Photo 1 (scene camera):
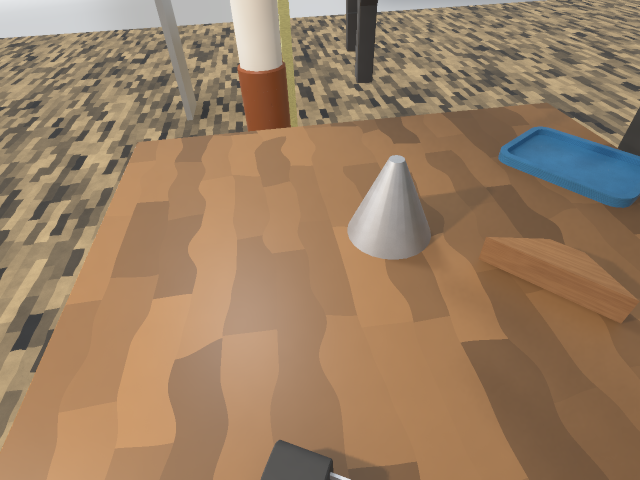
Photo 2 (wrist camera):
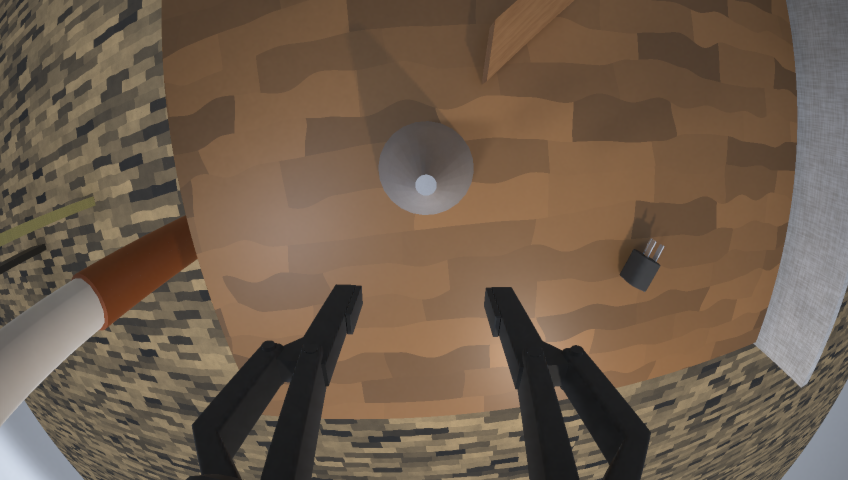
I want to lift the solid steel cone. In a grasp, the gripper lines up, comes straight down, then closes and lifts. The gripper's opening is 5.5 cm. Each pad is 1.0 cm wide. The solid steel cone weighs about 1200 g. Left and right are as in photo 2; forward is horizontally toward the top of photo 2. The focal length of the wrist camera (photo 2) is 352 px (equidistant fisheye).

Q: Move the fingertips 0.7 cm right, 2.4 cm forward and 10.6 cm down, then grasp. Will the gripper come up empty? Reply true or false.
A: true

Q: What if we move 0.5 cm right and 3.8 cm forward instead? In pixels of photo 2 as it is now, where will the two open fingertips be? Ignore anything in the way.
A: (369, 211) and (502, 214)

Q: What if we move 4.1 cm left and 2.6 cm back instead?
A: (288, 337) and (396, 344)
